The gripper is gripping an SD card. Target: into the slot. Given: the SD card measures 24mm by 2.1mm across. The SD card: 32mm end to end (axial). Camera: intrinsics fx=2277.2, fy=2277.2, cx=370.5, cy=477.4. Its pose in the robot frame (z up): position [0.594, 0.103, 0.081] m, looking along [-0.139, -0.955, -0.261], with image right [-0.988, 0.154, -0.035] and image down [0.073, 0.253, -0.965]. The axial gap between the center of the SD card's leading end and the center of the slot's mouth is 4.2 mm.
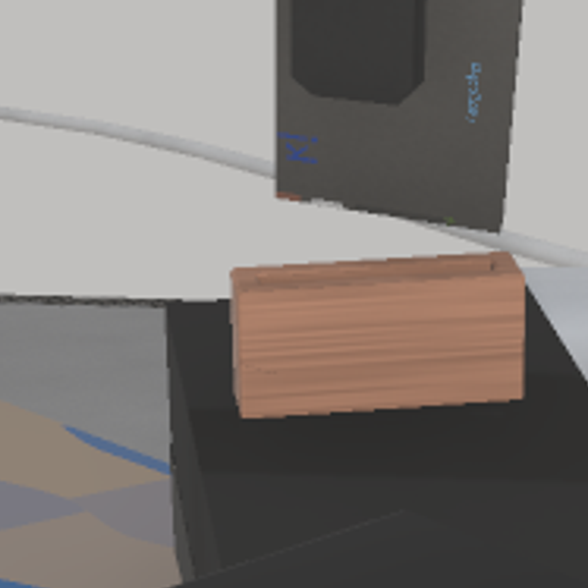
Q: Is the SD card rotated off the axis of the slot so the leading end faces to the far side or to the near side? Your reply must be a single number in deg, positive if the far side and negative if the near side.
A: 21
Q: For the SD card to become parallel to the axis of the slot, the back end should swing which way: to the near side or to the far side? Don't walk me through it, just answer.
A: Far side
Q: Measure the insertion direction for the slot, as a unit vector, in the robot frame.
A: [0.00, -0.18, -0.98]
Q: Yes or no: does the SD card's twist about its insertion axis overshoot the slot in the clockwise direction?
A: Yes
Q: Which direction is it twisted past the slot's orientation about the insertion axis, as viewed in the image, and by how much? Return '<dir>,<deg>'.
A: clockwise,21
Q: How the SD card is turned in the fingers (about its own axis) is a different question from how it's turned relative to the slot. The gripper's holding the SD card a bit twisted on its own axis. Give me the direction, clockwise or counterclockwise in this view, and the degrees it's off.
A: Counterclockwise, 9°
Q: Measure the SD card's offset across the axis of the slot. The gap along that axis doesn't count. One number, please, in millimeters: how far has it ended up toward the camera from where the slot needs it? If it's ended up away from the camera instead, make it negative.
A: -7 mm
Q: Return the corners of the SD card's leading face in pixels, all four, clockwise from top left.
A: (280, 187), (503, 222), (499, 235), (275, 199)
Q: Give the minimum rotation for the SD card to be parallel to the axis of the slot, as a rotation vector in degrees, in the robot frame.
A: [21, -1, 0]
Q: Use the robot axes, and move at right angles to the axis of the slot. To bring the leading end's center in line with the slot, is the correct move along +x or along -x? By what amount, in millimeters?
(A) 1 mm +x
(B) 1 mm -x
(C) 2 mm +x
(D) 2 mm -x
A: C
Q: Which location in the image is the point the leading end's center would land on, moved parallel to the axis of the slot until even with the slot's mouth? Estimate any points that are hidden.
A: (389, 249)
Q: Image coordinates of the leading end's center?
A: (389, 211)
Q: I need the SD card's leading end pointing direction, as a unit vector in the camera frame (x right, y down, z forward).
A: [-0.03, 0.69, 0.72]
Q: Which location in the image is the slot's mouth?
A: (377, 271)
